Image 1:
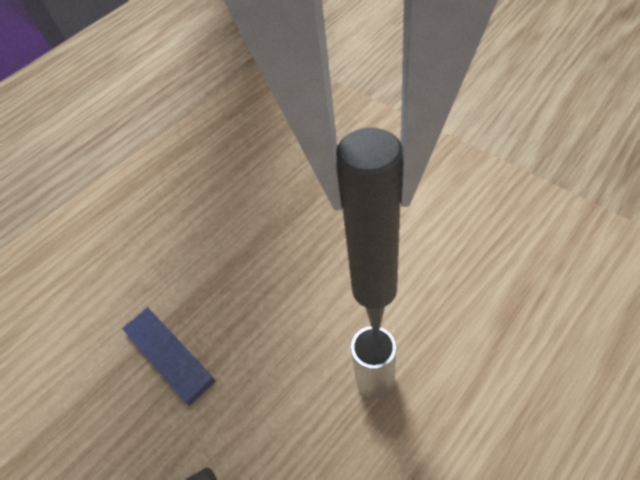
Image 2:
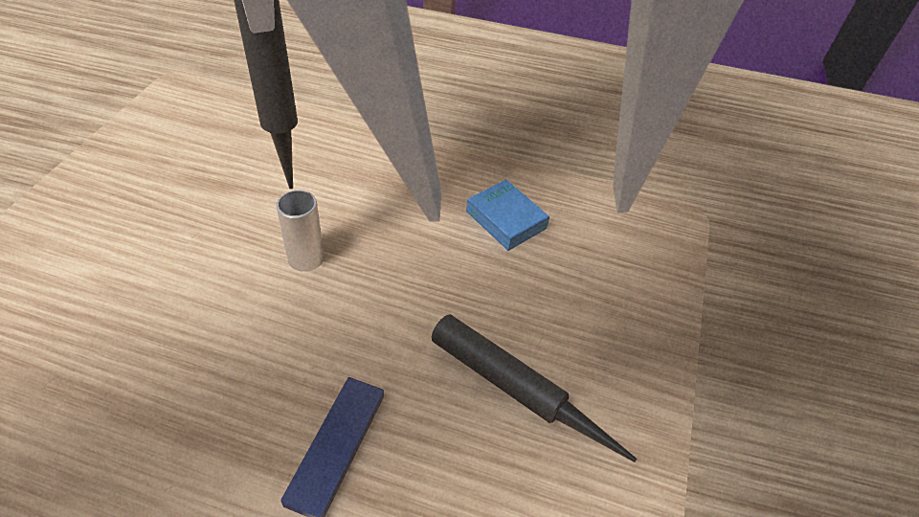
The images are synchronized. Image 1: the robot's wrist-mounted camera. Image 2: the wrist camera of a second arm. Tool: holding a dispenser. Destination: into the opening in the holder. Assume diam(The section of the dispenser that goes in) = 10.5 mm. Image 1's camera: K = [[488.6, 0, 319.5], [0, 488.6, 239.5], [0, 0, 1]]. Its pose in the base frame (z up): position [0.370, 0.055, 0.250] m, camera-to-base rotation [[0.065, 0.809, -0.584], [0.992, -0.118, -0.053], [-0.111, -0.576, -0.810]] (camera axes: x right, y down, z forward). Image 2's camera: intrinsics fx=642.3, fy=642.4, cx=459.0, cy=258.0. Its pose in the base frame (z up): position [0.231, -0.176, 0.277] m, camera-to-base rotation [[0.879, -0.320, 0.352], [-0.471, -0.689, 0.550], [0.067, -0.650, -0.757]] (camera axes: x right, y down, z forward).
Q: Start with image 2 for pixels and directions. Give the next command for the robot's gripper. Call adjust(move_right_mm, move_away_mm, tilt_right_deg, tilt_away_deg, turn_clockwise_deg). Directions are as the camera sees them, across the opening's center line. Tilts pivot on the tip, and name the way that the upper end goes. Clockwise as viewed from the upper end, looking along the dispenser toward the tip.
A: adjust(1.2, -1.3, 0, 0, 0)
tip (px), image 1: (376, 335)
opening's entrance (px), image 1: (373, 346)
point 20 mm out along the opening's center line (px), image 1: (372, 327)
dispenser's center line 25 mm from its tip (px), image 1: (375, 308)
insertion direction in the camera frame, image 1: [0.11, 0.58, 0.81]
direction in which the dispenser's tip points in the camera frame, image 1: [0.11, 0.58, 0.81]
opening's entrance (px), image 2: (296, 203)
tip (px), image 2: (291, 187)
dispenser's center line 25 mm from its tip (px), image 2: (283, 148)
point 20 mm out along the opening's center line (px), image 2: (291, 173)
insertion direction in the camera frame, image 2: [-0.07, 0.65, 0.76]
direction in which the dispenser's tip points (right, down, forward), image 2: [-0.06, 0.65, 0.76]
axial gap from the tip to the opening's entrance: 9.7 mm
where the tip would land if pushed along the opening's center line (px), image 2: (293, 201)
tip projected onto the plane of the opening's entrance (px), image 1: (376, 344)
